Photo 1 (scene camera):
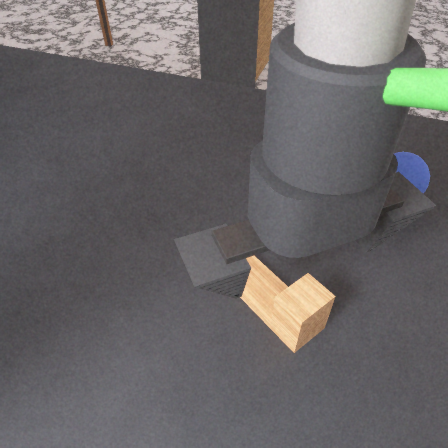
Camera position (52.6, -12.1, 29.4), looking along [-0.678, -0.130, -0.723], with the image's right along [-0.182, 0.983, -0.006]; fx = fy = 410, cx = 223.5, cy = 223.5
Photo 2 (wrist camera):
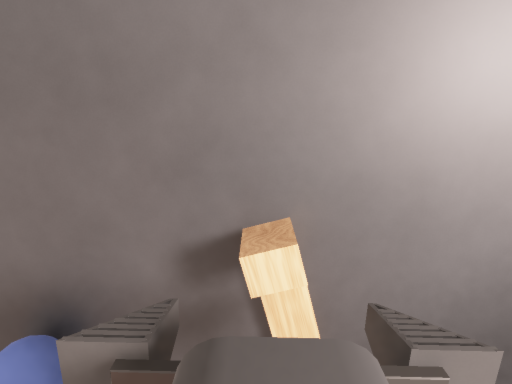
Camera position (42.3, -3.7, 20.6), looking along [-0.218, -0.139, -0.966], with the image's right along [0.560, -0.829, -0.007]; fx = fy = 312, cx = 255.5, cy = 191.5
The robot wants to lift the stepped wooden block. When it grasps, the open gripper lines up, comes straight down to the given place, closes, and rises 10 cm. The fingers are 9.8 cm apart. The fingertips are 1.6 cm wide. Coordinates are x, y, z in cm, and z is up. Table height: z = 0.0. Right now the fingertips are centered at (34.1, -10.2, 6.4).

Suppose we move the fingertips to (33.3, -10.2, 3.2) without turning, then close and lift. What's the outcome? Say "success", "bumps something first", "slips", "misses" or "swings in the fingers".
slips

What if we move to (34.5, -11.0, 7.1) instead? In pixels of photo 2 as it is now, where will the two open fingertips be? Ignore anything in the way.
(193, 322) and (388, 326)

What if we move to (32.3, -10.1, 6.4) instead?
(161, 334) and (344, 338)
